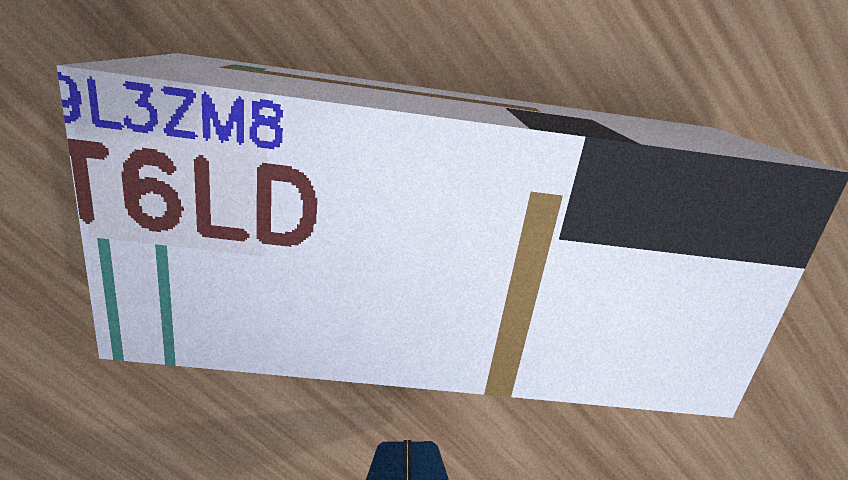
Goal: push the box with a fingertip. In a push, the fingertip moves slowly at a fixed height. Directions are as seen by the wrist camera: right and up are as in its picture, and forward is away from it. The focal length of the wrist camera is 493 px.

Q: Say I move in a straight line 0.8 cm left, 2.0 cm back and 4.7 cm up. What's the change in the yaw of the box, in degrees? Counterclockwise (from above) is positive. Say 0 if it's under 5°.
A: -12
